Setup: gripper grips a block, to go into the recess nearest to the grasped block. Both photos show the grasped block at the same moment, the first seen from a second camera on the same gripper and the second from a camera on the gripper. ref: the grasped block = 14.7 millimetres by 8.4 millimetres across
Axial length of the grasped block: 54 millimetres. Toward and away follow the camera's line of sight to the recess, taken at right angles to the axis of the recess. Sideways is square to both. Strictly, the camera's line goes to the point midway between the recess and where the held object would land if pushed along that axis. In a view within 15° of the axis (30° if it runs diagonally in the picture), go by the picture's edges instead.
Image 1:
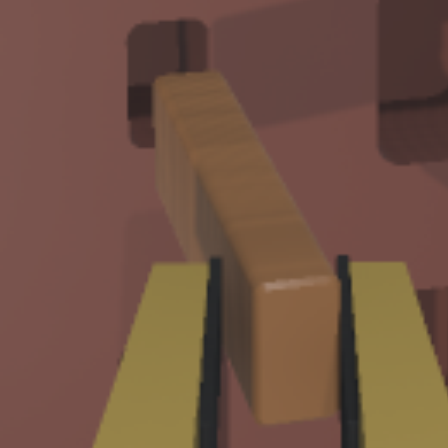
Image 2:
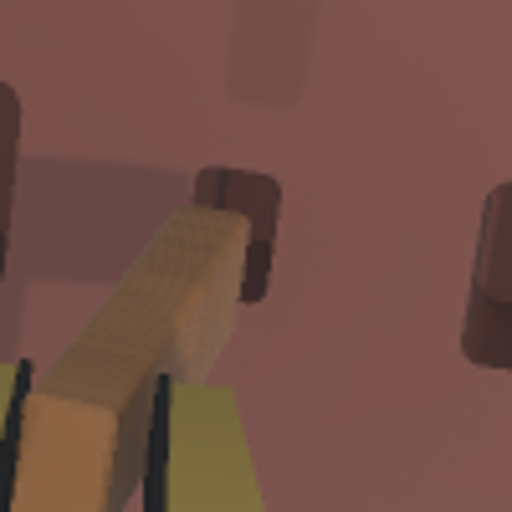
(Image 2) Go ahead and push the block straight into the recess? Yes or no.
Yes. It's lined up and straight, so guide it straight in.

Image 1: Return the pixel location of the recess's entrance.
[168, 84]

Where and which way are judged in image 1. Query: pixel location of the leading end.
[189, 130]

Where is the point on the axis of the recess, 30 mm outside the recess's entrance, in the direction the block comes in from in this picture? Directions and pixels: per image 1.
[218, 184]

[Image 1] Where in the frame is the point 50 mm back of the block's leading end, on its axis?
[289, 335]

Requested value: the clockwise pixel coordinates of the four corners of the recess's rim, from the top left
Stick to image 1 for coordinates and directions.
[126, 24], [208, 17], [210, 142], [129, 150]

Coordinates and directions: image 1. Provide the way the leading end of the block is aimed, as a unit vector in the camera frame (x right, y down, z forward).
[-0.26, -0.26, 0.93]

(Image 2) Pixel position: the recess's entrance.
[231, 235]

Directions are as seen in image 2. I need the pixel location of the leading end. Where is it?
[206, 268]

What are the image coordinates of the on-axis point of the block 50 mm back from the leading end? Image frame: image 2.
[71, 460]

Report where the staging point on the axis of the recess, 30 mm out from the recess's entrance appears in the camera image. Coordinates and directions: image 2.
[166, 330]

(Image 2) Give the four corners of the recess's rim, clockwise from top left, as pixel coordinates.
[197, 162], [283, 176], [264, 306], [180, 291]

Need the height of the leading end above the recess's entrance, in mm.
13 mm

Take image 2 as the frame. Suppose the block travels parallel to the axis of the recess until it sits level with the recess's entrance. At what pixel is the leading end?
[232, 230]

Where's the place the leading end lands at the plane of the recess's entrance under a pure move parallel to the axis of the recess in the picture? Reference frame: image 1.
[168, 89]

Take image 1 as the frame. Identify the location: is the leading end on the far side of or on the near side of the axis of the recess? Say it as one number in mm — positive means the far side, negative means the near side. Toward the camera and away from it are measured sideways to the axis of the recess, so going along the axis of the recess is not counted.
1

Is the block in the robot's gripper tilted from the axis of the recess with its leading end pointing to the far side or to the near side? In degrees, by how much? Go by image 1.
0 degrees
